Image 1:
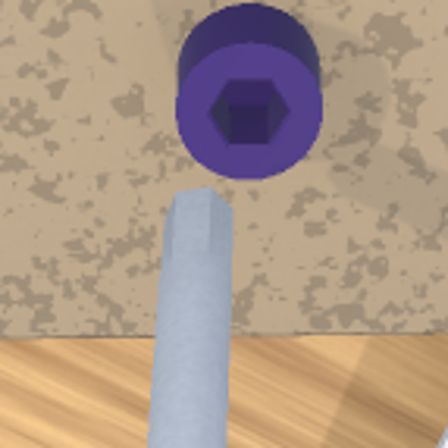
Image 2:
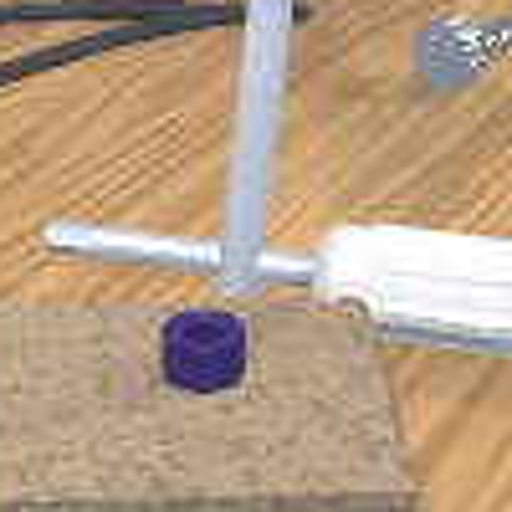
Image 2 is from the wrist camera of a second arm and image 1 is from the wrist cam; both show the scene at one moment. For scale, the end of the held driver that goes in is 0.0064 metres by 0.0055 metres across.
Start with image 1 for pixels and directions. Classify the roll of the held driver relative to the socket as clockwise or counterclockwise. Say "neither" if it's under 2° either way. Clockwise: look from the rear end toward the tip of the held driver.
Counterclockwise
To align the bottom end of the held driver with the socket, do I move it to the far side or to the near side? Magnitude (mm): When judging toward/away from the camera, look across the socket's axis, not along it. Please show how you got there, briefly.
Image 1: tip at [199, 212], socket at [249, 113]
Image 2: tip at [235, 292], socket at [204, 329]
Let g be the gap along the axis, d the offset away from image 1's camera, and s the offset to the right in image 1
s ≈ -4.6 mm
In image 1 it looks 8.3 mm out along the axis: 0.47 g + 0.88 d + 0.02 s = 8.3
In image 2 it looks 6.0 mm out along the axis: 0.86 g + 0.03 d + 0.51 s = 6.0
Solving: g = 9.5 mm, d = 4.4 mm
Answer: Near side, 4.4 mm
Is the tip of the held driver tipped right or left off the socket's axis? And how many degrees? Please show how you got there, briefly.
Tip at [199, 212]
30 mm back along its center line: [187, 437]
If it were straight, that would be at [195, 415]
The difference has a component of 8.9 px left
At about 12.54 px/mm, that's 8.9 / 12.54 = 0.7 mm
Its rear end leans asin(0.7 / 30) = 1° that way, so its tip points right
Answer: Right, 1°
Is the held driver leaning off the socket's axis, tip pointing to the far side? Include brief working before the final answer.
If it were straight, the held driver would be seen about 31° from end-on
It's seen about 35° from end-on
Its rear end leans 35 - 31 = 4° to the far side, so its tip points to the near side
Answer: No
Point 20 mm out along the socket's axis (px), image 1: [251, 231]
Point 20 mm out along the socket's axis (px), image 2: [206, 219]
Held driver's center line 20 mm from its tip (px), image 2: [249, 178]
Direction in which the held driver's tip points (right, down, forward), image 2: [-0.12, 0.89, 0.43]
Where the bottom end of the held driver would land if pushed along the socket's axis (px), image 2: [233, 344]
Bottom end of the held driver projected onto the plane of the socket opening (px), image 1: [200, 158]
